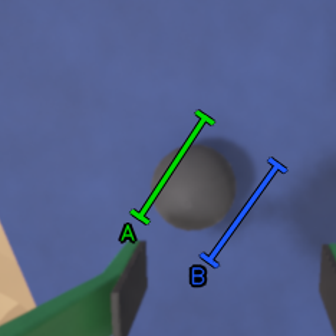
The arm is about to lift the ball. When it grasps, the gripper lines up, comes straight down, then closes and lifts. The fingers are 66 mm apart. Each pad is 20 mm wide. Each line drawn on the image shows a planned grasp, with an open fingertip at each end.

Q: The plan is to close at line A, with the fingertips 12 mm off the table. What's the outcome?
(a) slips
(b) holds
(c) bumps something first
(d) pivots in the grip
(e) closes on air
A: b
